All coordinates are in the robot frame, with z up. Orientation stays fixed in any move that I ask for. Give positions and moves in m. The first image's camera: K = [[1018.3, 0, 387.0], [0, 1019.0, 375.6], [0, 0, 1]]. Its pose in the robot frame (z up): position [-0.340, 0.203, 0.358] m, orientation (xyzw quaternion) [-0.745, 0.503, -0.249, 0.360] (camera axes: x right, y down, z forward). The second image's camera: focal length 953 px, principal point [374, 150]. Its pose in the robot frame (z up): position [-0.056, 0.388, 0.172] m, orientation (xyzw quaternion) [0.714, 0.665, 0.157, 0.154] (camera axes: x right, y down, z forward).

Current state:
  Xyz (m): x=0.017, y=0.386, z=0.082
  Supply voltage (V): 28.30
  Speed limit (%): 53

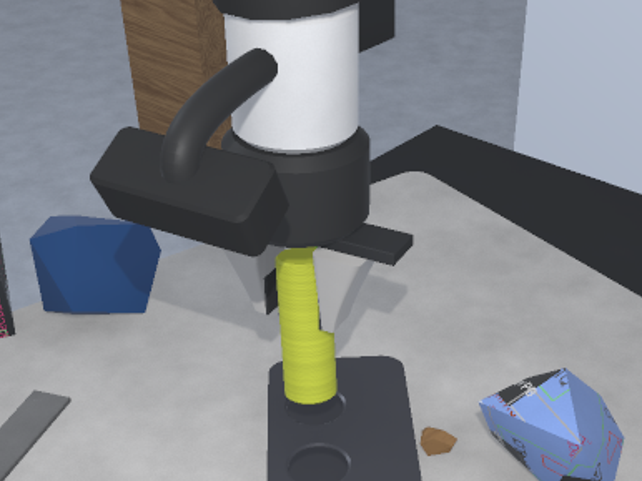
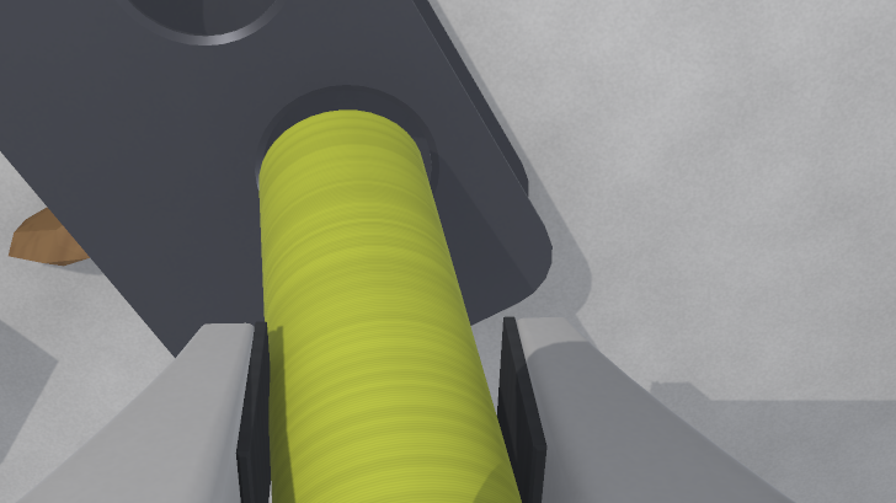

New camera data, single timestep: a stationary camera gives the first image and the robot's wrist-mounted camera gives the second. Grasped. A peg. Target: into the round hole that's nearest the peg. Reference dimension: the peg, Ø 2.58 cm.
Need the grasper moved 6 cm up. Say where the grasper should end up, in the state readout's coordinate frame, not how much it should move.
x=0.017, y=0.386, z=0.142
